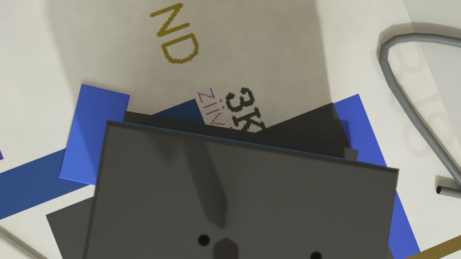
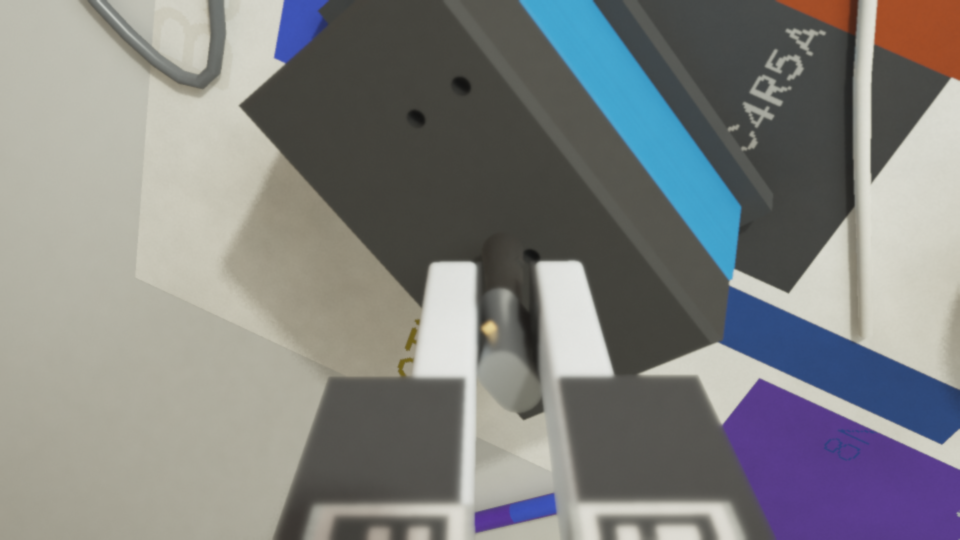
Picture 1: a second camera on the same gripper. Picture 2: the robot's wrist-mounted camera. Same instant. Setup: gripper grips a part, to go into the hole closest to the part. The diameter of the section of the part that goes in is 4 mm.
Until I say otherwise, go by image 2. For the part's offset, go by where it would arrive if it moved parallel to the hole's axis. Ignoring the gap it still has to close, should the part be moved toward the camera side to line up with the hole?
No
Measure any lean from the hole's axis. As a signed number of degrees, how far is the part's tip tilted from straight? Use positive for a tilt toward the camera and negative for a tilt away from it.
-19°
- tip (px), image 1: [225, 242]
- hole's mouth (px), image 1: [204, 240]
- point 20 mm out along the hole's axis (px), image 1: [203, 255]
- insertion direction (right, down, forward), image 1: [-0.06, 0.02, 1.00]
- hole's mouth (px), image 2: [531, 256]
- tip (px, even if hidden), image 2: [502, 244]
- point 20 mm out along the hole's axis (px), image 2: [508, 307]
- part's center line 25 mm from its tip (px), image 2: [504, 286]
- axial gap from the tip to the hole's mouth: 4 mm
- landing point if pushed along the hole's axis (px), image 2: [506, 235]
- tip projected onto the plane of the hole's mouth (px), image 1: [225, 239]
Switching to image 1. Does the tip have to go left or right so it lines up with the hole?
left
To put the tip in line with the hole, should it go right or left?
left
